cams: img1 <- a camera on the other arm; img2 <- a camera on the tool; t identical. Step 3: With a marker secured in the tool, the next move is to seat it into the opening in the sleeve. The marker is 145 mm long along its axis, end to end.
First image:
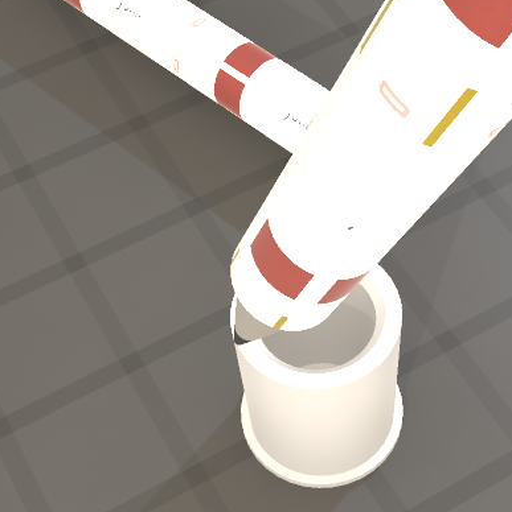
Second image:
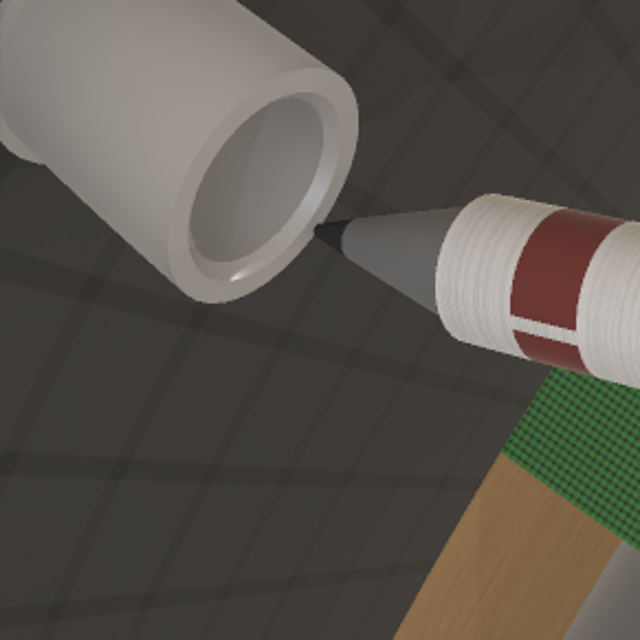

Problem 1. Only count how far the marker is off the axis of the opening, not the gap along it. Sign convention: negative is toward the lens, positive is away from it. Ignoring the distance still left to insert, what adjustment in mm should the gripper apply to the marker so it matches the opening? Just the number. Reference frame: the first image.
4.2
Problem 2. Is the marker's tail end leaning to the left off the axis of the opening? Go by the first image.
no
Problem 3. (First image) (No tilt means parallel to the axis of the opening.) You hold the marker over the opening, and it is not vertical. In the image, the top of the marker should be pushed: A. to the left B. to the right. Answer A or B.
A
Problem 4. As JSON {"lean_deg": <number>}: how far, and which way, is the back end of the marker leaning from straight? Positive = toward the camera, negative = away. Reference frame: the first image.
{"lean_deg": 12}
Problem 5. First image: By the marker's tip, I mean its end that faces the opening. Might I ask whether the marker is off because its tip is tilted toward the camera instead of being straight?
No
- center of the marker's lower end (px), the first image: [238, 340]
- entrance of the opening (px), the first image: [316, 313]
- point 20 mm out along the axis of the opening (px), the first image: [312, 250]
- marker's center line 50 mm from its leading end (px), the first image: [330, 218]
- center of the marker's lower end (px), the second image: [318, 230]
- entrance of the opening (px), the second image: [267, 188]
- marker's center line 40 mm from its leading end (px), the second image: [552, 284]
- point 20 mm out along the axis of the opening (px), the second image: [376, 273]
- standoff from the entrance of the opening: 0.5 mm
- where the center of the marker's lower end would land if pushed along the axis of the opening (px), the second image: [315, 228]
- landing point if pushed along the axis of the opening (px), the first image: [238, 342]
